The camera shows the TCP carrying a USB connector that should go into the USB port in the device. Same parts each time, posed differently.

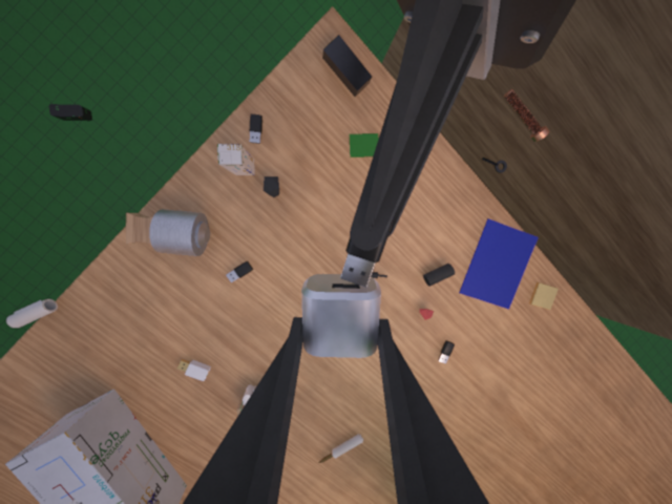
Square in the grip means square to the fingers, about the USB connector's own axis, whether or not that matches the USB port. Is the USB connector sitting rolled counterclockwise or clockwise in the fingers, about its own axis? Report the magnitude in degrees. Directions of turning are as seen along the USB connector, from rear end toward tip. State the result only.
16° counterclockwise
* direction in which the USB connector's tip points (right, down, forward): [-0.27, 0.91, 0.30]

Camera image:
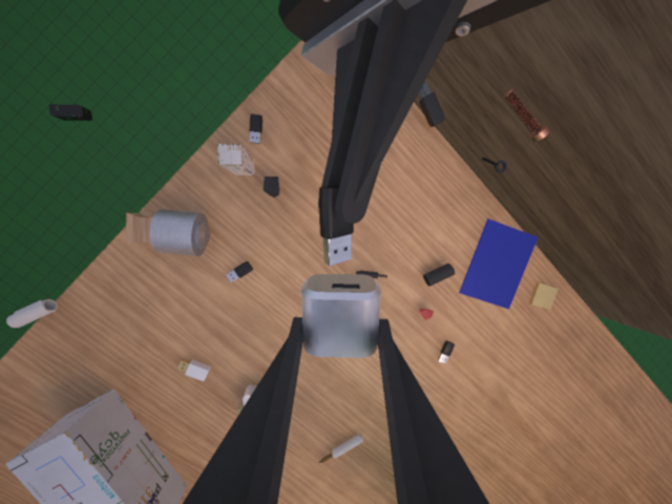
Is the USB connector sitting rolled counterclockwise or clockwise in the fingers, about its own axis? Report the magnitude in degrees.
0°
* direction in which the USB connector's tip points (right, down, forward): [0.03, 0.93, 0.36]
